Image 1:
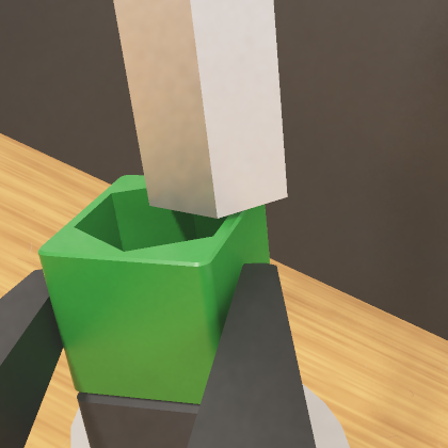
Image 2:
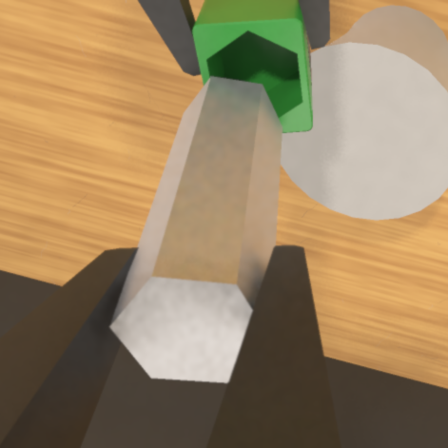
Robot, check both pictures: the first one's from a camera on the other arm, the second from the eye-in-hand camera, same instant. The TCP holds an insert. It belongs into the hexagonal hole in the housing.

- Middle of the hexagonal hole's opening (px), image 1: (159, 213)
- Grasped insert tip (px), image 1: (220, 185)
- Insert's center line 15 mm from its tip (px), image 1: (209, 93)
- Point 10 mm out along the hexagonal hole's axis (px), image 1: (148, 150)
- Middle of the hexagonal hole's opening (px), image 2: (255, 81)
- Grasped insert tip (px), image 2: (233, 120)
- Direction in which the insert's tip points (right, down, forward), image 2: [-0.10, -0.59, 0.80]
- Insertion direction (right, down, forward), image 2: [-0.11, -0.59, 0.80]
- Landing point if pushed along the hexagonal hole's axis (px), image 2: (234, 118)
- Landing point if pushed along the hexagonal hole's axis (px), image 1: (221, 191)
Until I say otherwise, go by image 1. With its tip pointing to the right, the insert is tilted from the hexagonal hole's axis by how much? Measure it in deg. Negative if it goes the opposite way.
0.1
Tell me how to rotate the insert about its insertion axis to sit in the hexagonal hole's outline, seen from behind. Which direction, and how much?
Clockwise, 16.6 degrees
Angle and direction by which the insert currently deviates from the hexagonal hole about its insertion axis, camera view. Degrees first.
16.6° counterclockwise
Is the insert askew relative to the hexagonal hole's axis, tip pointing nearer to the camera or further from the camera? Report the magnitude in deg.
Further, 0.5 degrees
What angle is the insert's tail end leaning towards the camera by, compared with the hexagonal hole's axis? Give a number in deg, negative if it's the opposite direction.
0.5
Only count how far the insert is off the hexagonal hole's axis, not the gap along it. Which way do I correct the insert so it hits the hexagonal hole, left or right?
left
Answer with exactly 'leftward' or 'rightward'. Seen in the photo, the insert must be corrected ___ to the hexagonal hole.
leftward
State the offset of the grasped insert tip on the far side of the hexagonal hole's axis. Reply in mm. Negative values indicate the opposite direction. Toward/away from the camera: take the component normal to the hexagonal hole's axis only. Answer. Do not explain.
6
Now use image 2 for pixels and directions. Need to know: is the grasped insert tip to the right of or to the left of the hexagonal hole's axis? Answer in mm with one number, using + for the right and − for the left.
-4
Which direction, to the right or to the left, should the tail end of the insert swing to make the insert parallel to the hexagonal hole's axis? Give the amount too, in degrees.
Right, 0.2 degrees
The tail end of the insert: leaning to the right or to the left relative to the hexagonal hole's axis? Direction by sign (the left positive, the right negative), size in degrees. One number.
0.2
